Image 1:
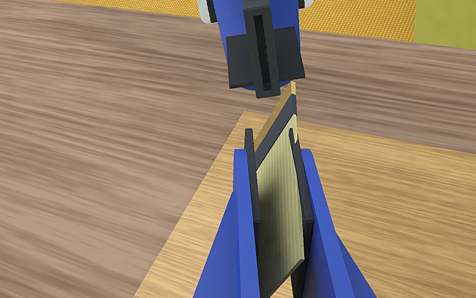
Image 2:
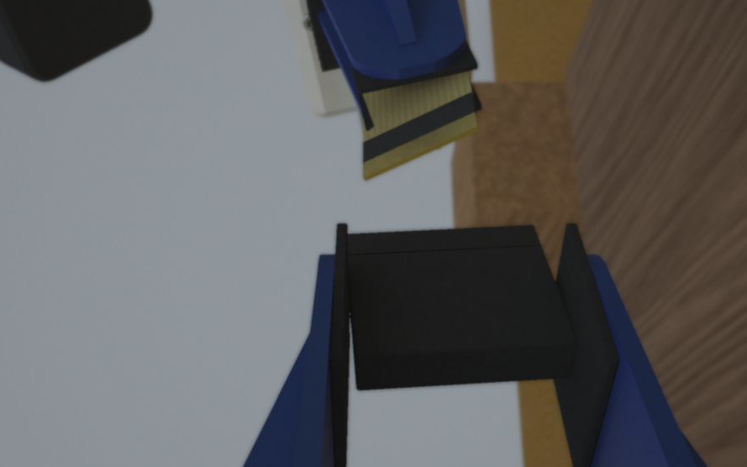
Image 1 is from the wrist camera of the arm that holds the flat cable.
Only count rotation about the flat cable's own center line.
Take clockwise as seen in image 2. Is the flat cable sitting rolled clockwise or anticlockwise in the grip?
anticlockwise
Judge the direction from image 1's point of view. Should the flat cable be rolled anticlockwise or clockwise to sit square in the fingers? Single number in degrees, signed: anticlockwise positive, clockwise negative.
+20
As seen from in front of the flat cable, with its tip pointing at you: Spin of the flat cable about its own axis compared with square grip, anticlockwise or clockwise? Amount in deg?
anticlockwise, 20°
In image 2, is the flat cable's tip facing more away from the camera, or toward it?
toward
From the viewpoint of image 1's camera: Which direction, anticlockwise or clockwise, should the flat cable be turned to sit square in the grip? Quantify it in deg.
anticlockwise, 20°
